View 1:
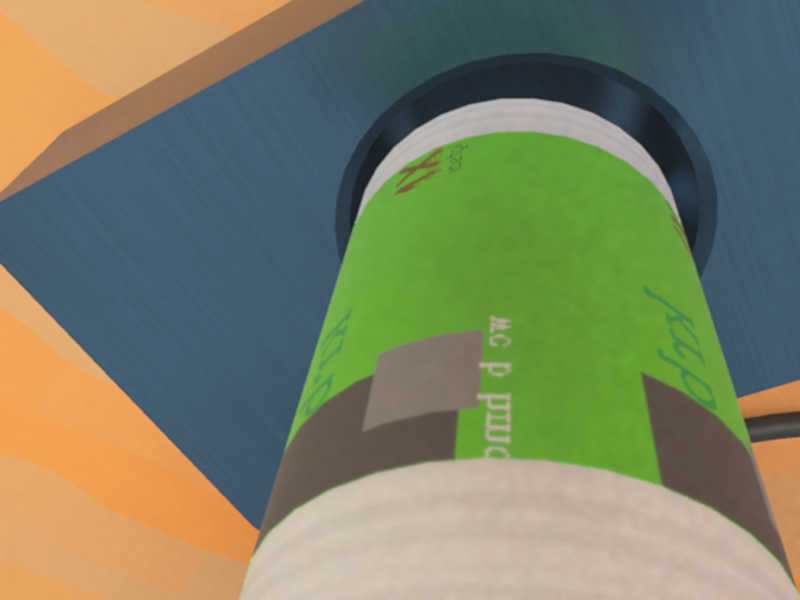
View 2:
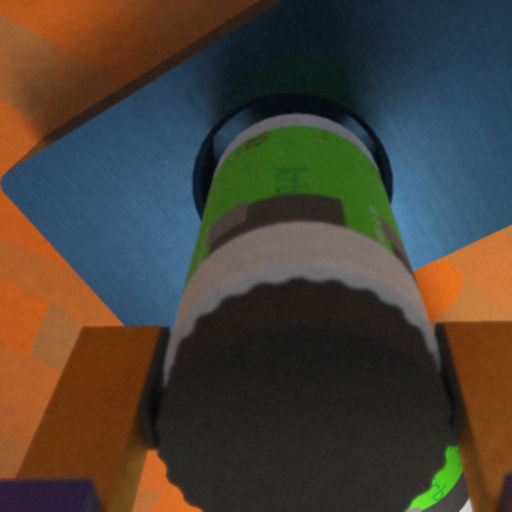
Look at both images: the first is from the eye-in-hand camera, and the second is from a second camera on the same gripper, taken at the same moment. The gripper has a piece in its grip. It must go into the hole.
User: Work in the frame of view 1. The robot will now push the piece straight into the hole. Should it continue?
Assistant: Yes. It's lined up and straight, so guide it straight in.
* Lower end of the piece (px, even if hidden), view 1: [512, 241]
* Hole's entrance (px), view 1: [520, 238]
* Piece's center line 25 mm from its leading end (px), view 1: [512, 350]
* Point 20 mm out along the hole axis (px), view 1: [526, 319]
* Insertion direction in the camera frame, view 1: [0.08, -0.59, 0.80]
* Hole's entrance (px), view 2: [292, 191]
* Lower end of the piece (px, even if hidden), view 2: [297, 193]
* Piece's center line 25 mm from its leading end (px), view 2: [298, 235]
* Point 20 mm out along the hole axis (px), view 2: [291, 225]
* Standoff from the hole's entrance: 1 mm
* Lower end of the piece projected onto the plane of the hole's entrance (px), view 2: [297, 191]
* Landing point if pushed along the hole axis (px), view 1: [512, 238]
